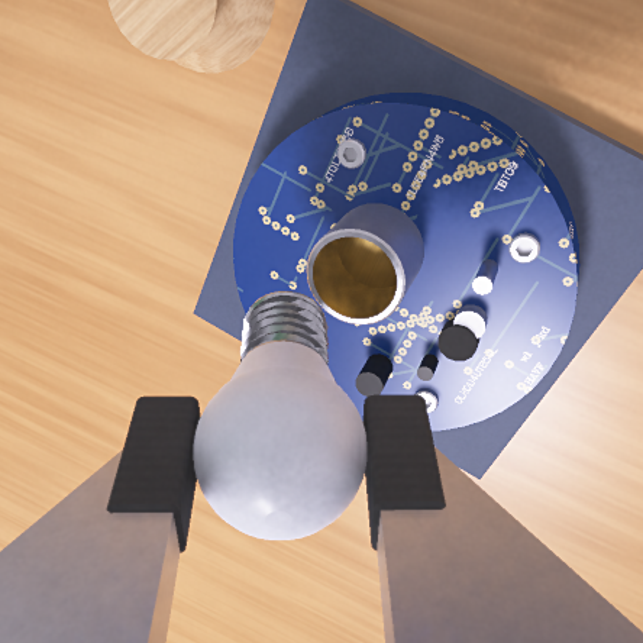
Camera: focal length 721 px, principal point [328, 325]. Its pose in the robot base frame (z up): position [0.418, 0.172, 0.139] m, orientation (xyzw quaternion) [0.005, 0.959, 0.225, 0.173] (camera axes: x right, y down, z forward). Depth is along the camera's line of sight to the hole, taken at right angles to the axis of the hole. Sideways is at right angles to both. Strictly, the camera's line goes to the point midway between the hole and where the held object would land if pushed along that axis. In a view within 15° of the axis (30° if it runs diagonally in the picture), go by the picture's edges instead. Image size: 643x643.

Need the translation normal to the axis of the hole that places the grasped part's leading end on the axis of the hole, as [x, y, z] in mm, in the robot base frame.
[-9.5, -4.7, 0.0]

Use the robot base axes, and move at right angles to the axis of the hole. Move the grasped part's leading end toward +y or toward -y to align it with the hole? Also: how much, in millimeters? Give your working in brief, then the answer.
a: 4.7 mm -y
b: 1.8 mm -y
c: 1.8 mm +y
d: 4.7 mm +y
Move to the right ≈ 4.1 mm, along [-0.76, 0.66, 0.00]
Move away from the viewer ≈ -9.7 mm, along [0.66, 0.76, 0.00]
y: 4.1 × 0.66 + -9.7 × 0.76 = -4.7 mm
So: a

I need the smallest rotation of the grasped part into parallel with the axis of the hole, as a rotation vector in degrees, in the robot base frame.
[11, 19, 0]

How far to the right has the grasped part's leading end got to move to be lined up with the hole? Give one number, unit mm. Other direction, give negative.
4.1

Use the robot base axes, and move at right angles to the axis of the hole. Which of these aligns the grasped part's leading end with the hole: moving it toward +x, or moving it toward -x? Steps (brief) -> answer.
Move to the right ≈ 4.1 mm, along [-0.76, 0.66, 0.00]
Move away from the viewer ≈ -9.7 mm, along [0.66, 0.76, 0.00]
x: 4.1 × -0.76 + -9.7 × 0.66 = -9.5 mm
So: -x

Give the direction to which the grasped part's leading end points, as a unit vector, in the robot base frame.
[0.33, -0.19, -0.92]

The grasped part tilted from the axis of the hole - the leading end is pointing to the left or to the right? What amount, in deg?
22° left

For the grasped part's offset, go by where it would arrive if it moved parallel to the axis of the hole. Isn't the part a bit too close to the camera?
No

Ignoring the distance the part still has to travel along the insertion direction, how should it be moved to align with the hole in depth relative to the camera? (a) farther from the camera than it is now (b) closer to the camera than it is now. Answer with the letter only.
b
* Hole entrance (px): [354, 279]
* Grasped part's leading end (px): [285, 323]
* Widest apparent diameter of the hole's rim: 89 px
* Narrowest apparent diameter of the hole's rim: 78 px
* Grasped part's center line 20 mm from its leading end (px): [282, 405]
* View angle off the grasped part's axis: 36°
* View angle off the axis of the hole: 29°
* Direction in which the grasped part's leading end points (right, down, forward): [-0.02, -0.60, 0.80]
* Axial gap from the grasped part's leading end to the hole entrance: 9.1 mm
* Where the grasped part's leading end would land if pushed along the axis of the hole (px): [305, 301]
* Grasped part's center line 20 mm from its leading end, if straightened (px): [233, 383]
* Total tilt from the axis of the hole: 23°
